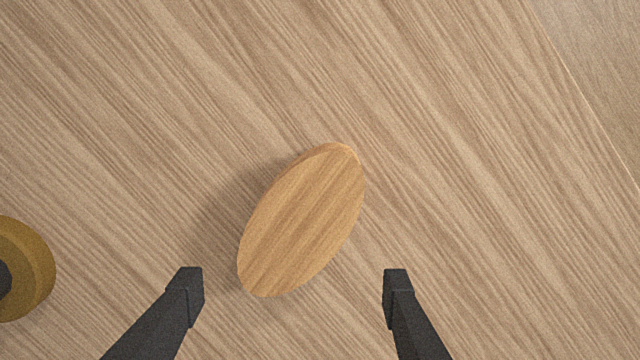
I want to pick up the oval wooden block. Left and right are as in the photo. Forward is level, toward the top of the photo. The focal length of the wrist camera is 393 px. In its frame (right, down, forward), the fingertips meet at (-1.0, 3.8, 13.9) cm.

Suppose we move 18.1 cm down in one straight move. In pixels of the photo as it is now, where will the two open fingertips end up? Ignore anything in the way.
(270, 166) and (349, 166)

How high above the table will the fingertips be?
-0.8 cm

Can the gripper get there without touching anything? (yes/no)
no
